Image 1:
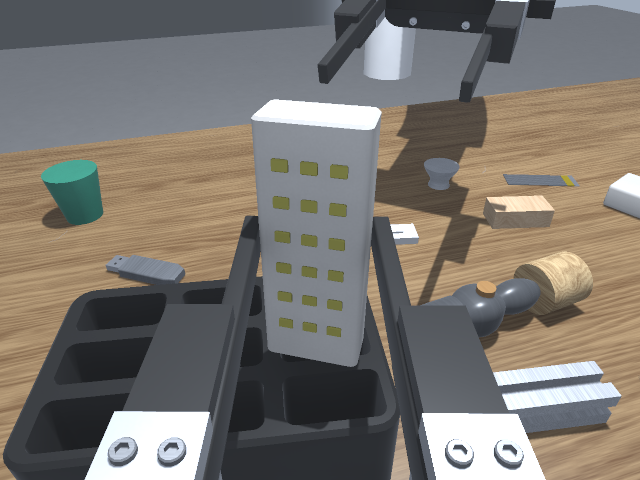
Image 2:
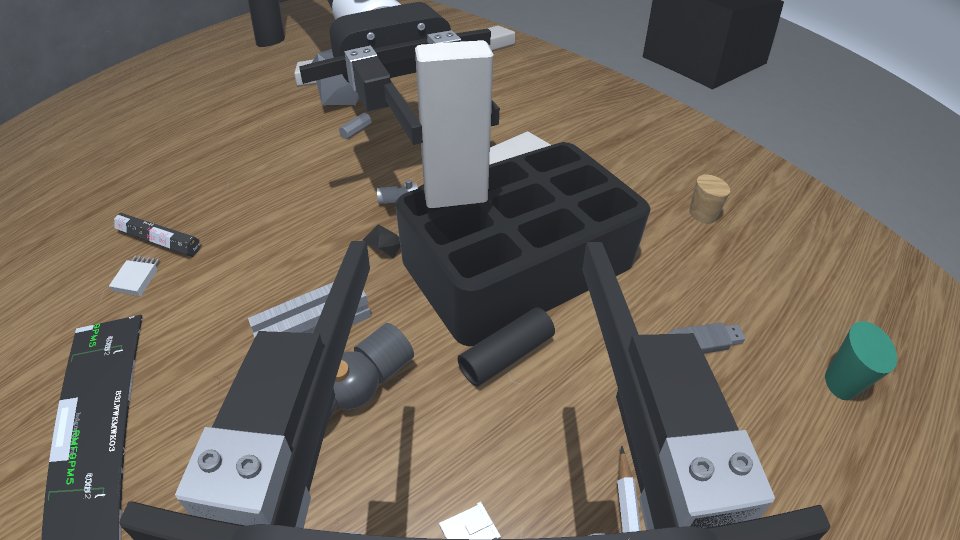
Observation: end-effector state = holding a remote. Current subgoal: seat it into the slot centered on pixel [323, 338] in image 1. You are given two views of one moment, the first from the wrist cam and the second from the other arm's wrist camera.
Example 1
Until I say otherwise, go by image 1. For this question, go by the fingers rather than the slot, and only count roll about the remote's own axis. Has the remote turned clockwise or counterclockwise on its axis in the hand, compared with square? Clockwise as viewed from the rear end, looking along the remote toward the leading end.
Clockwise
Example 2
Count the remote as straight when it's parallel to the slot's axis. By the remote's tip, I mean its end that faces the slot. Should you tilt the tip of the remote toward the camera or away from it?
away
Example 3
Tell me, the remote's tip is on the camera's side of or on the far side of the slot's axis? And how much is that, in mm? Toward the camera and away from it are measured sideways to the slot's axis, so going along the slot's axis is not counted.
Camera's side, 12 mm
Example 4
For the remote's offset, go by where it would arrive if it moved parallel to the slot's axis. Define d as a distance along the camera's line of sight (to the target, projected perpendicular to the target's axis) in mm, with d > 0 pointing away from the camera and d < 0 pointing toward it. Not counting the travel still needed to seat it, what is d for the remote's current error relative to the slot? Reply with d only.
-12
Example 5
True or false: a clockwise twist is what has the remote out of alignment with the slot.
True
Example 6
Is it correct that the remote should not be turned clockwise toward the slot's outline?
Yes
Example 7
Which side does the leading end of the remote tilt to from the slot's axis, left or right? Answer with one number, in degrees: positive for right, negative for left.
-1
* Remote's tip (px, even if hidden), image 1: (316, 343)
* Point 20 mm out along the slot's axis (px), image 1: (323, 303)
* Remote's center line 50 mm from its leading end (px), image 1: (316, 233)
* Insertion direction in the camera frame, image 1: [0.02, 0.82, 0.58]
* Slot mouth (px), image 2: (459, 224)
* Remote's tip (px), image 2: (455, 195)
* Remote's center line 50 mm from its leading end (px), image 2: (454, 121)
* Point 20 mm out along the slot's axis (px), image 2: (458, 196)
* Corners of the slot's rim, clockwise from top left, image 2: (421, 224), (477, 203), (497, 224), (438, 246)
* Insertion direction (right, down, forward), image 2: [-0.01, 0.69, 0.72]
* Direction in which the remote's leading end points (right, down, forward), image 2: [-0.01, 0.66, 0.75]
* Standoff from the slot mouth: 11 mm
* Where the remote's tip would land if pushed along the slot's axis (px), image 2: (455, 210)
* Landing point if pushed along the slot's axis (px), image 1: (316, 361)
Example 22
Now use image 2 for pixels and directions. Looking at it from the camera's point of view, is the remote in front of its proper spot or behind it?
behind
